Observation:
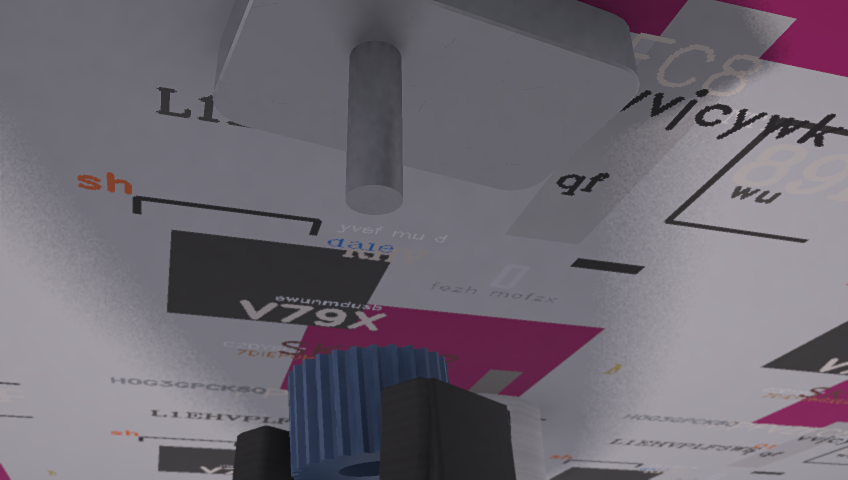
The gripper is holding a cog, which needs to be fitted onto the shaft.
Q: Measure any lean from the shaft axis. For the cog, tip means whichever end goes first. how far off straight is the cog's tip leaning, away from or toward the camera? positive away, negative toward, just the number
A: -2°

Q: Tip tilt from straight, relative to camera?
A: 2° toward the camera.

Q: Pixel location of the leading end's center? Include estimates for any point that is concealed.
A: [367, 371]

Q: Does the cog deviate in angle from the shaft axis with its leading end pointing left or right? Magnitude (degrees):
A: Left, 5°

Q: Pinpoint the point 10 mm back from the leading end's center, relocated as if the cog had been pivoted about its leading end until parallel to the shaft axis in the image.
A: [367, 437]

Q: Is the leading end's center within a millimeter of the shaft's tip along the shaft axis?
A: No

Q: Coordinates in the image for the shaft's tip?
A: [374, 200]

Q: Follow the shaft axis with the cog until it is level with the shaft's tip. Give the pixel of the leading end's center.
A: [370, 198]

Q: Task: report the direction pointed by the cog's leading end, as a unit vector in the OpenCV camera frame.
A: [-0.11, -0.89, 0.44]

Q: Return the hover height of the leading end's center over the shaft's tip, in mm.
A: 30.4 mm
